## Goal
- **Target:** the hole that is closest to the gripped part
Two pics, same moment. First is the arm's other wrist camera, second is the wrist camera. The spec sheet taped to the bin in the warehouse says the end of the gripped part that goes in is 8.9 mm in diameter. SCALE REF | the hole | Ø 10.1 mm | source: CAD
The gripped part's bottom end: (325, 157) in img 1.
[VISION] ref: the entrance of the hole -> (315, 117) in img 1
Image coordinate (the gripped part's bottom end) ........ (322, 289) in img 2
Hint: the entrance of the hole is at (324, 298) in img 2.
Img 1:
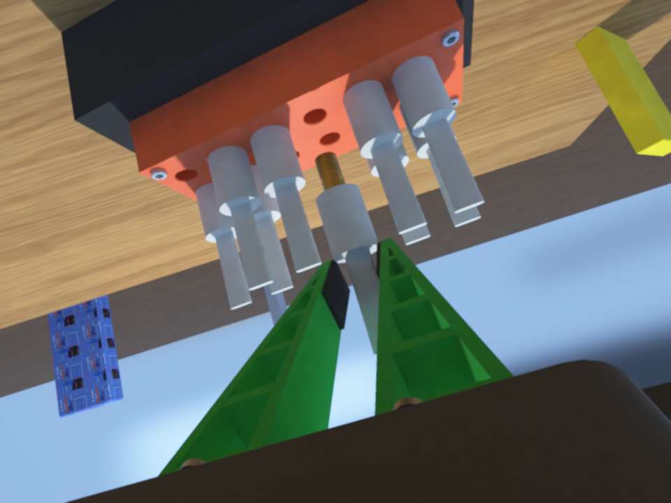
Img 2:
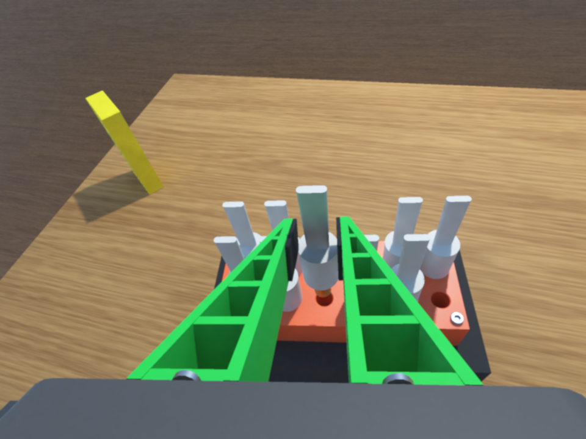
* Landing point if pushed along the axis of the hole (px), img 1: (309, 110)
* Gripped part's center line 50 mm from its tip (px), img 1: (363, 274)
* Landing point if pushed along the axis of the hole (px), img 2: (325, 308)
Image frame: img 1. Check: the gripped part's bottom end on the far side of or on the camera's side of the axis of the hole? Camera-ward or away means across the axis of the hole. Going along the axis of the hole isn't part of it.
Camera's side
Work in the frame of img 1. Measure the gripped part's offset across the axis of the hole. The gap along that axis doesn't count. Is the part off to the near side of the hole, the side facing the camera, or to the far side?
near
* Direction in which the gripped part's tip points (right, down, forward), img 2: [0.12, 0.61, 0.78]
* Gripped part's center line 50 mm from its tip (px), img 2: (316, 235)
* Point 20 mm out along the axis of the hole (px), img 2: (322, 282)
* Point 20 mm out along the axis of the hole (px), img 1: (328, 157)
